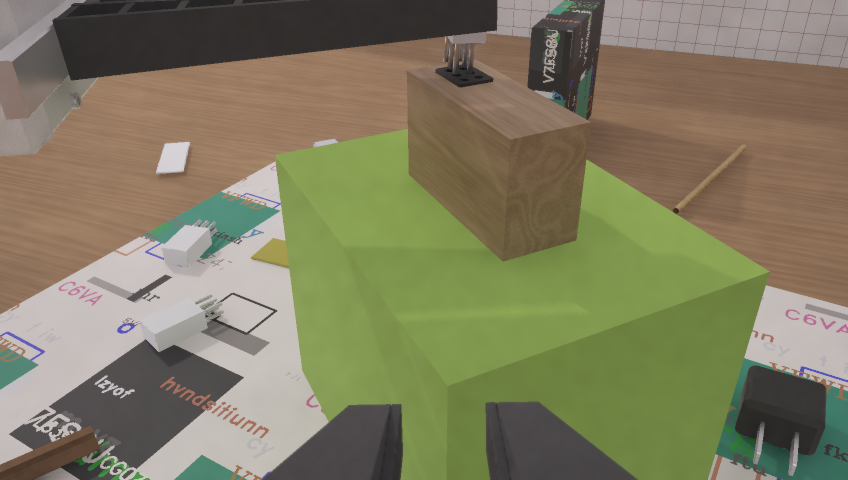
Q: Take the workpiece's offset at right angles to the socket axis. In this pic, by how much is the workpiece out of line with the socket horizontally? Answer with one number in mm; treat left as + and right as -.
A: +2.1 mm

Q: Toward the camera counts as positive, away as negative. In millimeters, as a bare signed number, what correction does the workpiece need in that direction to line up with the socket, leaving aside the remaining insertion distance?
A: 4.3

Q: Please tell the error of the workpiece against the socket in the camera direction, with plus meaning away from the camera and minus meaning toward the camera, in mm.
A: +4.3 mm

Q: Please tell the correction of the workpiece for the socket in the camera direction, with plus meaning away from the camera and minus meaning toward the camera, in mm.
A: -4.3 mm

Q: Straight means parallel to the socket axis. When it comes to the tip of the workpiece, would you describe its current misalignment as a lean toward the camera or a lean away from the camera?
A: Away

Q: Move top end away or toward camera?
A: away

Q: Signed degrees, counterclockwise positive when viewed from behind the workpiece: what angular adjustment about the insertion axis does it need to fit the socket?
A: +10.3

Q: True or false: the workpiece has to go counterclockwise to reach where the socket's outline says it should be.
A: True.

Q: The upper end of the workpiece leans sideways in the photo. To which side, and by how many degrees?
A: Right, 4.9°

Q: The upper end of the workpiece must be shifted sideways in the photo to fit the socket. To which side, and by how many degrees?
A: Left, 4.9°

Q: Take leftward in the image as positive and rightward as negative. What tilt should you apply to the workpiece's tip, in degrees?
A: -4.9°
